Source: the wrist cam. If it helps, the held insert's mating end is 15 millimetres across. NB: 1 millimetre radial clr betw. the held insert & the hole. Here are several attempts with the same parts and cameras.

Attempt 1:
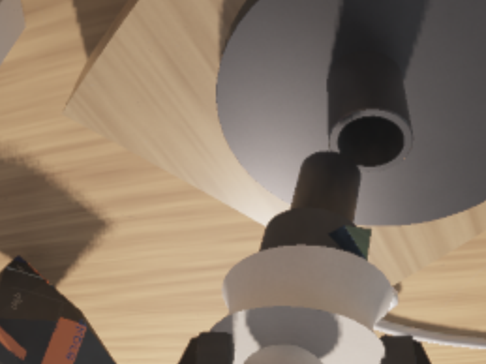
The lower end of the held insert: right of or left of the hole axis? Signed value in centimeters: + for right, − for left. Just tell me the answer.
-1.03
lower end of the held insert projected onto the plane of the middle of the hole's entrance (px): (330, 148)

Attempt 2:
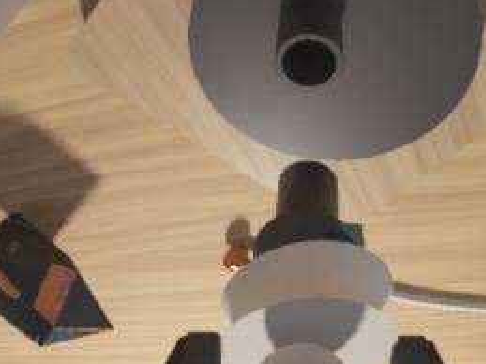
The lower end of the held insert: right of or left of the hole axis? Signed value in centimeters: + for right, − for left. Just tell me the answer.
+0.03
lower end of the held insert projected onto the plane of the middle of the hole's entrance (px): (309, 74)

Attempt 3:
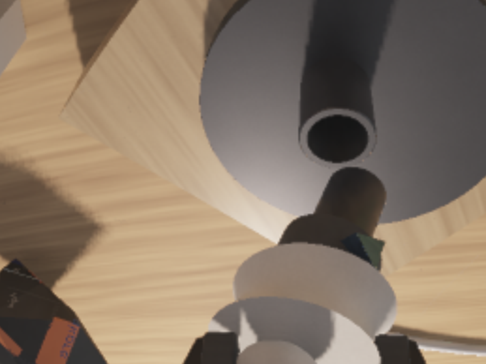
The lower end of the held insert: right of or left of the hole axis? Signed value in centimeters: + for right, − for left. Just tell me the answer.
+0.45
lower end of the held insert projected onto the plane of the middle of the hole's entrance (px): (354, 134)

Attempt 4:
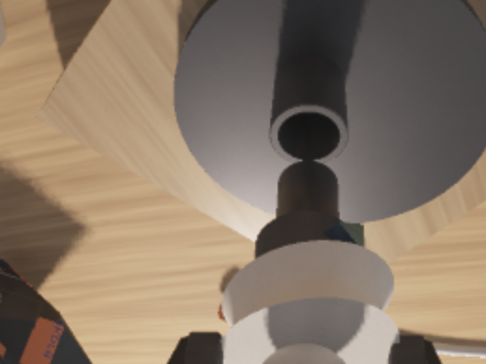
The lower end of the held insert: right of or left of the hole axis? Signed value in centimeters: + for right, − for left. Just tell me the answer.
0.00
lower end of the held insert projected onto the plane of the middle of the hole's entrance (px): (308, 136)

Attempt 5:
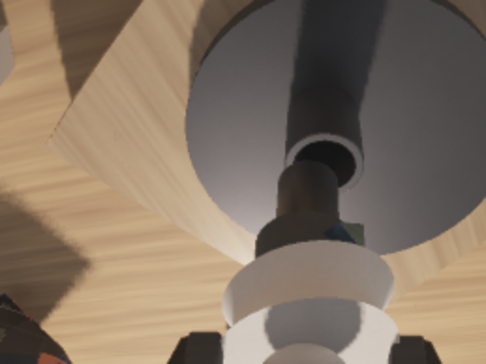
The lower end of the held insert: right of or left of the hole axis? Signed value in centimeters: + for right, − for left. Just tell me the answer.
-0.43
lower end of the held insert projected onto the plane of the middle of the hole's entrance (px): (308, 154)

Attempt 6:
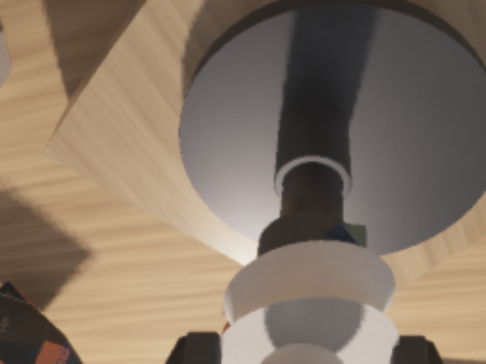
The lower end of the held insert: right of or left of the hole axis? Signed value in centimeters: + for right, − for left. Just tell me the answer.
0.00
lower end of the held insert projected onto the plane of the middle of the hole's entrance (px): (313, 154)
